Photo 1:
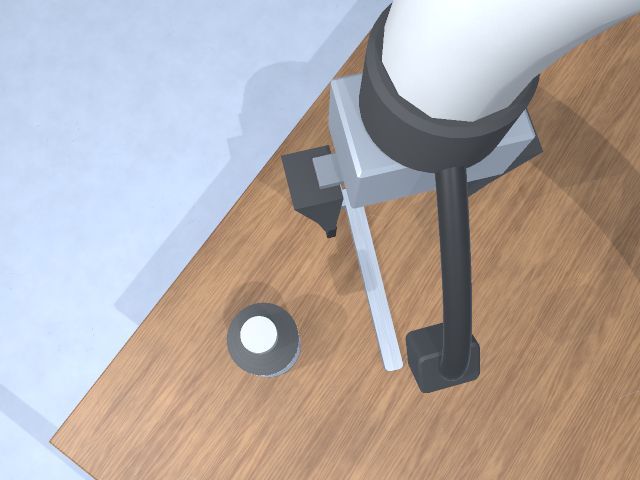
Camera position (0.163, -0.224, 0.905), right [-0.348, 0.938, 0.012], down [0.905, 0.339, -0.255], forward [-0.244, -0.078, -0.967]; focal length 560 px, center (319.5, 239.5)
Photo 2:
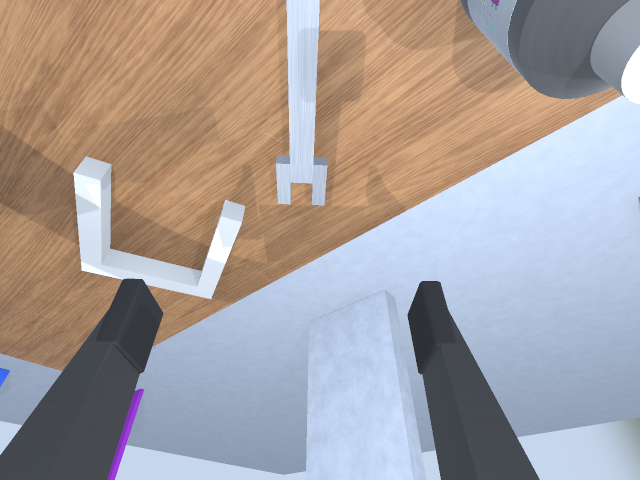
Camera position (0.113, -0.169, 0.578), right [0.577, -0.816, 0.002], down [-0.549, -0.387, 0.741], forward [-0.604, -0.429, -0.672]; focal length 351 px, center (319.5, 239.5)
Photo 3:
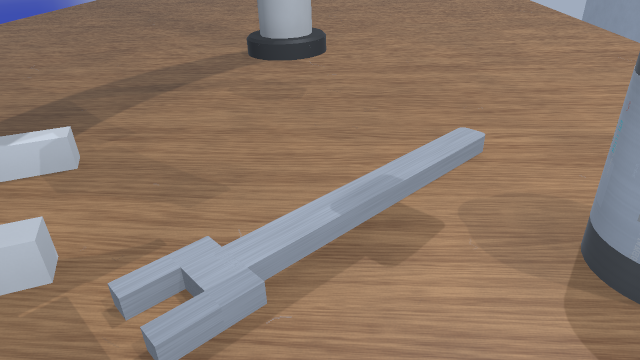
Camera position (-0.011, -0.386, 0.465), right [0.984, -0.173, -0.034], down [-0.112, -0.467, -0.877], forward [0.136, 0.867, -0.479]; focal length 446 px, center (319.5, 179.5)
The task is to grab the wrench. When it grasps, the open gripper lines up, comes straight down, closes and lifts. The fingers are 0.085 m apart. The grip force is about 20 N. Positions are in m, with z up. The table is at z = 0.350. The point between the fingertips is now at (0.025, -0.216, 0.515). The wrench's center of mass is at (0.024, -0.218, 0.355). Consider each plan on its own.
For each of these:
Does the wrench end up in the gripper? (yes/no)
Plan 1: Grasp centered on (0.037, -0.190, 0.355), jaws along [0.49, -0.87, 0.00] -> yes
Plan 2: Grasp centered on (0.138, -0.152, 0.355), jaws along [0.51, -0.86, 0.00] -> no
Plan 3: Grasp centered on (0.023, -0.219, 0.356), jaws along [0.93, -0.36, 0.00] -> yes
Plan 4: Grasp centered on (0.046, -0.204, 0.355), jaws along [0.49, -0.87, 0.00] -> yes
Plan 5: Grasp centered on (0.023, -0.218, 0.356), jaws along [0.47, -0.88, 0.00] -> yes
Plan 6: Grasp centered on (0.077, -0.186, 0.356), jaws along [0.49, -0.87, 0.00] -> yes
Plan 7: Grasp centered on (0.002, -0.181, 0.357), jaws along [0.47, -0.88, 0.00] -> no
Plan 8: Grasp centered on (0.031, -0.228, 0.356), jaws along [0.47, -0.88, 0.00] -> yes
